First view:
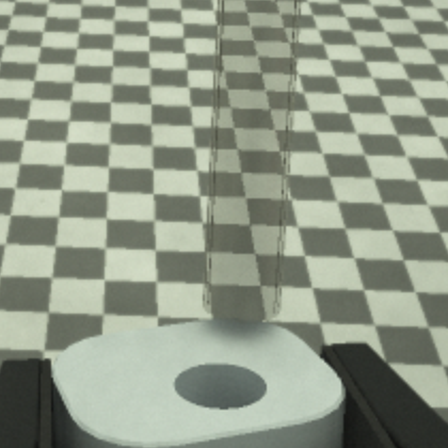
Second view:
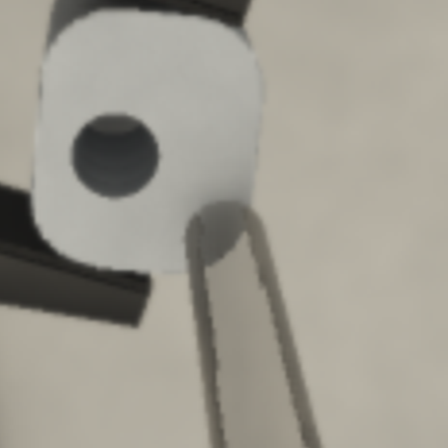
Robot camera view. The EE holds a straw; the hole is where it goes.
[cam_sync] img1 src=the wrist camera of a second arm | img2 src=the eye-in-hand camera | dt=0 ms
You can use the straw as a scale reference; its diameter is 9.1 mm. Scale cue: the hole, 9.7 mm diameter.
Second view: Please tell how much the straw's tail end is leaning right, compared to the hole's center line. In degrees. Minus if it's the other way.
0
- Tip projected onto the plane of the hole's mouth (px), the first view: (240, 324)
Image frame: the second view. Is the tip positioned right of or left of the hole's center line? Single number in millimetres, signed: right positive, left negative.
10.8
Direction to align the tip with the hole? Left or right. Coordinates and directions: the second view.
Left
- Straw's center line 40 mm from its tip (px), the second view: (253, 386)
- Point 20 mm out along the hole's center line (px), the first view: (223, 203)
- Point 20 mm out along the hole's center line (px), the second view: (116, 206)
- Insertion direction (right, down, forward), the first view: [0.01, 0.96, 0.27]
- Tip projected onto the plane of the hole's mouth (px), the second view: (224, 233)
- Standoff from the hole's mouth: 2.2 mm
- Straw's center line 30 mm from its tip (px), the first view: (256, 54)
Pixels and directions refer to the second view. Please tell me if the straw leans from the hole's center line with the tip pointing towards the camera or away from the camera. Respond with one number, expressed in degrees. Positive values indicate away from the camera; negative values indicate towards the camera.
-2
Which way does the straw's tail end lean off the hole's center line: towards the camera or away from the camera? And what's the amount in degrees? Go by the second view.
Away, 2°
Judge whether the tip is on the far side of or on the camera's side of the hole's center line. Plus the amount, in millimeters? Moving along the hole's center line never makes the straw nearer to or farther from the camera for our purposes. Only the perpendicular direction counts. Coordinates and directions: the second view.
Far side, 10.4 mm
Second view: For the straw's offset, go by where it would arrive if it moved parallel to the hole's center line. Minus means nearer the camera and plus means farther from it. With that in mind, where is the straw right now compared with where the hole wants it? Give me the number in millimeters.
+10.4 mm
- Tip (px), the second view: (225, 239)
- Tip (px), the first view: (241, 306)
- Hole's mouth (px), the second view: (115, 155)
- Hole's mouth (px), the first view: (220, 385)
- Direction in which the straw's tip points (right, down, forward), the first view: [-0.03, 0.97, 0.26]
